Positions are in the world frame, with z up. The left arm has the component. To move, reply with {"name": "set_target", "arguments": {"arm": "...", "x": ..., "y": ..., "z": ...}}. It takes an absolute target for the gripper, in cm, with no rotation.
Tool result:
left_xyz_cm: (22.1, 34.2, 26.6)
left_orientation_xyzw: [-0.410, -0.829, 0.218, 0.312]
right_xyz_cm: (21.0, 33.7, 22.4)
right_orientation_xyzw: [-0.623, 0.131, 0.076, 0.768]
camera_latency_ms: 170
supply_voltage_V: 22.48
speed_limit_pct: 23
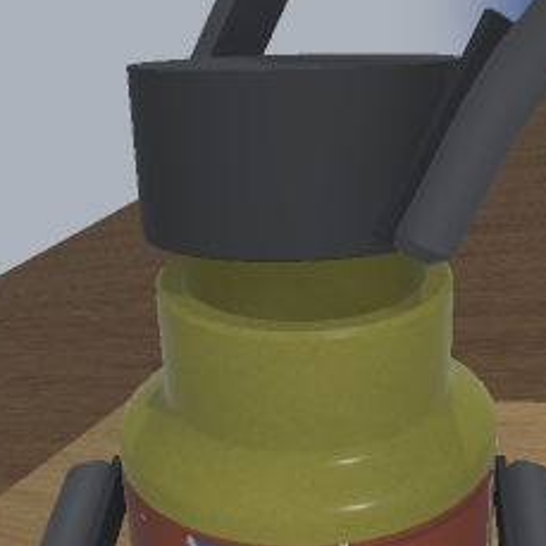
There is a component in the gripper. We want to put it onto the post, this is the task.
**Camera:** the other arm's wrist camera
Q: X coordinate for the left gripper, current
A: 22.1
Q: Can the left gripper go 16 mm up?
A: {"name": "set_target", "arguments": {"arm": "left", "x": 22.1, "y": 34.2, "z": 28.2}}
